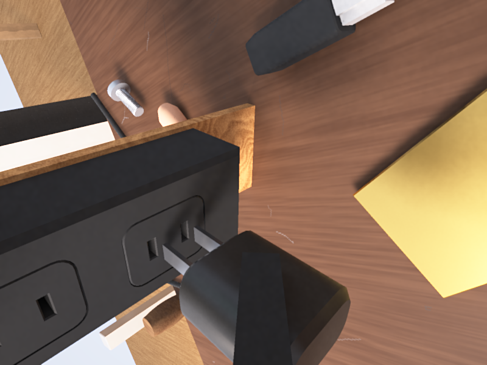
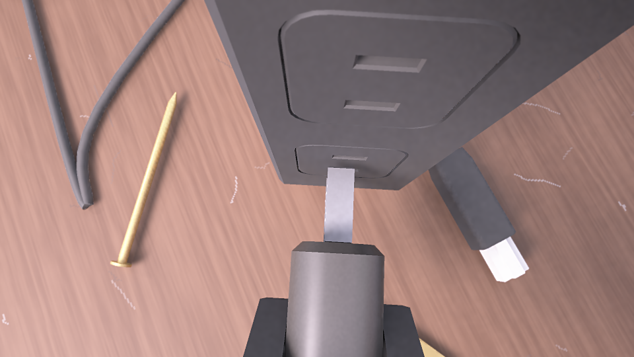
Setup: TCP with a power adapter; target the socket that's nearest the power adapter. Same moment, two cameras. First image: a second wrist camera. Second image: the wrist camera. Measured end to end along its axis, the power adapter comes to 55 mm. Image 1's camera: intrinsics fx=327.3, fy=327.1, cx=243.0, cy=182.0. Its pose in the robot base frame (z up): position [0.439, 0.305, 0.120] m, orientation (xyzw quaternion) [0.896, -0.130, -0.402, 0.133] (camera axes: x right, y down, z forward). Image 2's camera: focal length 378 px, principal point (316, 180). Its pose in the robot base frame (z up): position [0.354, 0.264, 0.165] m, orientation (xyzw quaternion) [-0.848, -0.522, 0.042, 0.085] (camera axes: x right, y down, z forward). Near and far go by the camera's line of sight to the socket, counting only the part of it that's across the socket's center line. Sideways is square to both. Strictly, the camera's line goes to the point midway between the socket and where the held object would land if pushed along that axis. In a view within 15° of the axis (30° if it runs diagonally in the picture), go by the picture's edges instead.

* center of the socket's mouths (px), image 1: (169, 240)
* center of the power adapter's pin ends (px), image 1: (180, 241)
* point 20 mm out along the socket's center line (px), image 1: (209, 271)
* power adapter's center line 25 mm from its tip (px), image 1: (233, 280)
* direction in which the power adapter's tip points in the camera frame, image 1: [-0.73, -0.36, 0.59]
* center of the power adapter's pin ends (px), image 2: (339, 172)
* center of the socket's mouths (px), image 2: (346, 164)
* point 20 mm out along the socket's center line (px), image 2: (343, 246)
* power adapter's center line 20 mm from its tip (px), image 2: (336, 252)
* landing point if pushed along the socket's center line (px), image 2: (339, 166)
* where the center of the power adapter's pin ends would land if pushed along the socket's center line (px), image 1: (177, 239)
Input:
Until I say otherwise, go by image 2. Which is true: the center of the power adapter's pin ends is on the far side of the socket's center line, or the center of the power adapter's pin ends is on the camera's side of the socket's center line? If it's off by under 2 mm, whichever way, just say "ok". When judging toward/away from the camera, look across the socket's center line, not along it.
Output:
far side
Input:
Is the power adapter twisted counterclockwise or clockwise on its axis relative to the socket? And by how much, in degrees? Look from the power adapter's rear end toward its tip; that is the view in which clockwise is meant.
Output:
1° counterclockwise
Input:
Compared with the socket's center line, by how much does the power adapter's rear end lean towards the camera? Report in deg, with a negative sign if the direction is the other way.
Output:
0
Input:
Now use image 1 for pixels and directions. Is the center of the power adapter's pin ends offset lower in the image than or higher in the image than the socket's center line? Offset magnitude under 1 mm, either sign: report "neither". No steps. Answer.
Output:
higher
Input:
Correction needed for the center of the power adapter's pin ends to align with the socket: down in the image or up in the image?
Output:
down
